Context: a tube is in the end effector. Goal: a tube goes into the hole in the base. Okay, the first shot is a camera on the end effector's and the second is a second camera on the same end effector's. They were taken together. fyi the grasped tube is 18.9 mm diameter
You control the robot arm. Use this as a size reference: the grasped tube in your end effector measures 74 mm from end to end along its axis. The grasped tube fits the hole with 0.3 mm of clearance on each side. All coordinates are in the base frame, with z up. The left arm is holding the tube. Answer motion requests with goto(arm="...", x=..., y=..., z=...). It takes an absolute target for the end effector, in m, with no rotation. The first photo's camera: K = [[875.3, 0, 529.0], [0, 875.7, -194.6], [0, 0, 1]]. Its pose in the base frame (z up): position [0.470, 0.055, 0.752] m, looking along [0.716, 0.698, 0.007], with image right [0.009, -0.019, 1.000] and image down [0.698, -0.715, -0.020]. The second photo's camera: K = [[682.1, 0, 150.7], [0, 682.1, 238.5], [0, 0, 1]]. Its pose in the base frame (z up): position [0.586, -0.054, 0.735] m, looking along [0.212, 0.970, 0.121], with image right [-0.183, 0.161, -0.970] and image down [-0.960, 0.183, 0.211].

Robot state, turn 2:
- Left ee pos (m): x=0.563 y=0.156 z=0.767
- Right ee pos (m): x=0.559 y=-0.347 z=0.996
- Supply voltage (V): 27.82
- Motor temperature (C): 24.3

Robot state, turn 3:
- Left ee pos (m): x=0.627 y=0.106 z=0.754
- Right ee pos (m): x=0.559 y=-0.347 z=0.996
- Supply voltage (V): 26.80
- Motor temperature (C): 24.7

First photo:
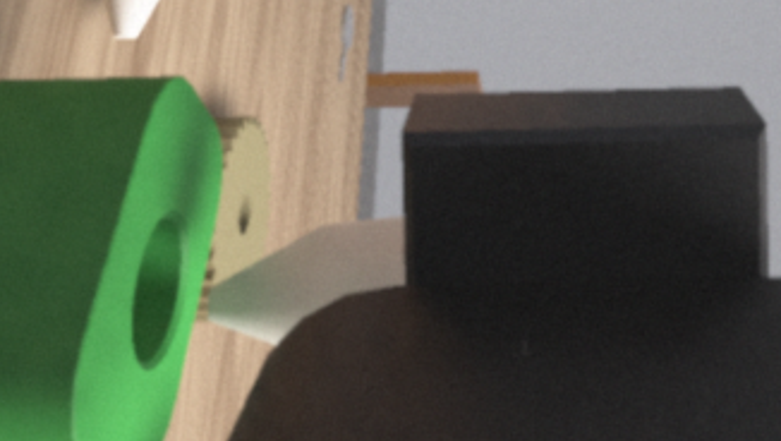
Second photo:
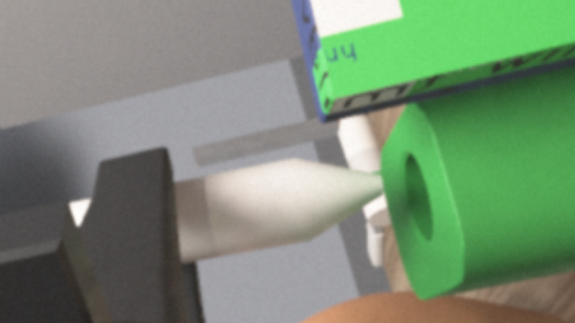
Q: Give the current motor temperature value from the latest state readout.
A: 24.7 C
